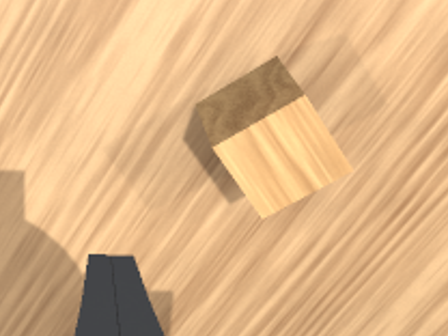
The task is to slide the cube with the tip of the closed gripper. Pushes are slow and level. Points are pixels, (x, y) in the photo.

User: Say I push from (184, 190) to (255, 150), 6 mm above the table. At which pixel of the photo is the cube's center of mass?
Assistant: (269, 135)

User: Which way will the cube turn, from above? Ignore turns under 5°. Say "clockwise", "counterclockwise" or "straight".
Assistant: counterclockwise
